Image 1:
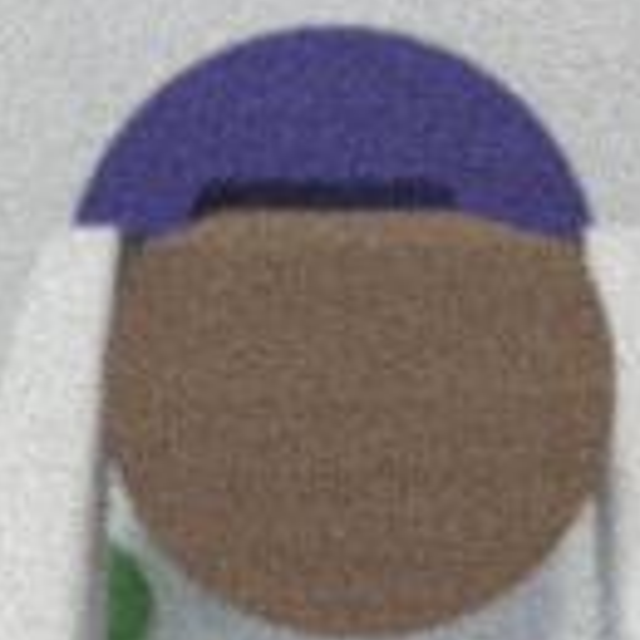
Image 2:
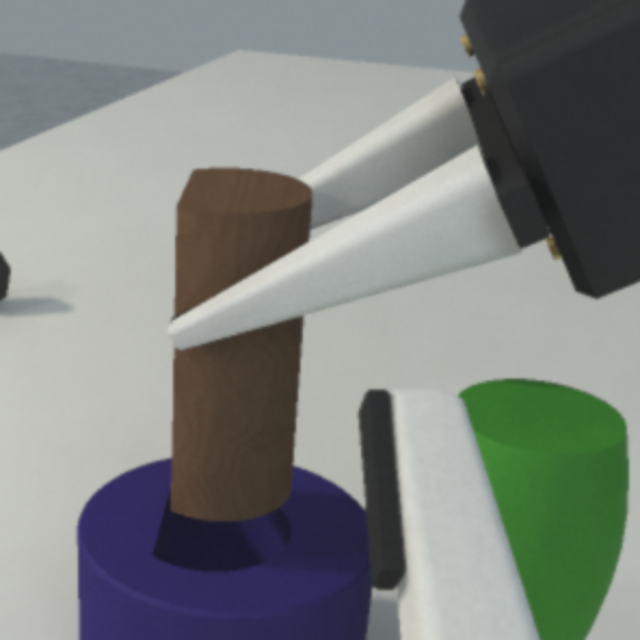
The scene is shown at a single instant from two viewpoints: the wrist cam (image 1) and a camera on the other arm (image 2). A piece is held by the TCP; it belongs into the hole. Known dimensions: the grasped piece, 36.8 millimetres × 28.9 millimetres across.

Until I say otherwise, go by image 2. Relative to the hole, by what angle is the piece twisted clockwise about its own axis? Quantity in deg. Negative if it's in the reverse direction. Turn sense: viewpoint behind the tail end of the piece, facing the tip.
0

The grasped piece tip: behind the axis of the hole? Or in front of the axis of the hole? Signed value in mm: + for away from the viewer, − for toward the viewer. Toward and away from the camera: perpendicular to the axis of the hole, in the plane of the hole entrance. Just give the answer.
1

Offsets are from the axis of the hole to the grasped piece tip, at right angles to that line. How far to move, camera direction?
1 mm toward the camera.
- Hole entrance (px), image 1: [324, 271]
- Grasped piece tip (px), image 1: [337, 292]
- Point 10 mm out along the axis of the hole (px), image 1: [324, 278]
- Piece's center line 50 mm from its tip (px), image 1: [349, 343]
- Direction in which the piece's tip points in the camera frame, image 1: [-0.03, -0.07, 1.00]
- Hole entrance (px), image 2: [210, 525]
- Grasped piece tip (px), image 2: [219, 483]
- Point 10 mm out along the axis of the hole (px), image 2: [212, 492]
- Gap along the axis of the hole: 12 mm
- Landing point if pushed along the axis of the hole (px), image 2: [217, 523]
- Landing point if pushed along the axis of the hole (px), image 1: [335, 283]
